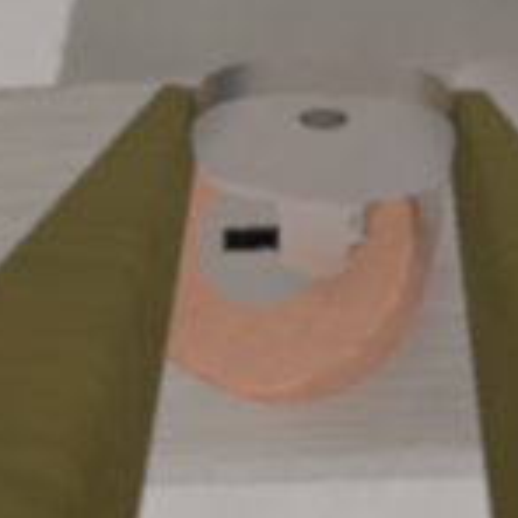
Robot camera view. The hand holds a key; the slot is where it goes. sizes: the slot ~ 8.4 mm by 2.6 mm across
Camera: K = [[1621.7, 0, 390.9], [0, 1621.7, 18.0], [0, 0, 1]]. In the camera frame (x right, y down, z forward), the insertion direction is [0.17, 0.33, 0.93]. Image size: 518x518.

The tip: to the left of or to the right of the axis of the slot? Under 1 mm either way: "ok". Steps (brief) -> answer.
Tip at [322, 265], slot at [262, 238]
Gap along the axis ≈ 3.2 mm
Pushed straight in, it lands at [329, 271]
Its miss has a component of 67.2 px to the right
Scale that way ≈ 9.57 px/mm
Offset = 67.2 / 9.57 = 7.0 mm
=> Right
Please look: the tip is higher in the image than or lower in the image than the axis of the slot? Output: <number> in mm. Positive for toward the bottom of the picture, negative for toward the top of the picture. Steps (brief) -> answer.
Tip at [322, 265], slot at [262, 238]
Gap along the axis ≈ 3.2 mm
Pushed straight in, it lands at [329, 271]
Its miss has a component of 35.2 px toward the bottom of the picture
Scale that way ≈ 9.72 px/mm
Offset = 35.2 / 9.72 = 3.6 mm
=> 3.6
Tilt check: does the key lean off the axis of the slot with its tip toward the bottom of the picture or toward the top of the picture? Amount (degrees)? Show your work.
Tip at [322, 265]
30 mm back along its center line: [323, 139]
If it were straight, that would be at [246, 196]
The difference has a component of 56.9 px toward the top of the picture
At about 11.76 px/mm, that's 56.9 / 11.76 = 4.8 mm
Its tail end leans asin(4.8 / 30) = 9° that way, so its tip points toward the bottom of the picture
=> 9° down
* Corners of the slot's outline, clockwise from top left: [223, 227], [302, 223], [302, 249], [222, 253]
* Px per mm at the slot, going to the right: 9.5
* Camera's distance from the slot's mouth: 16.9 cm
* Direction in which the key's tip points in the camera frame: [-0.04, 0.48, 0.88]
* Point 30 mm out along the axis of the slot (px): [177, 166]
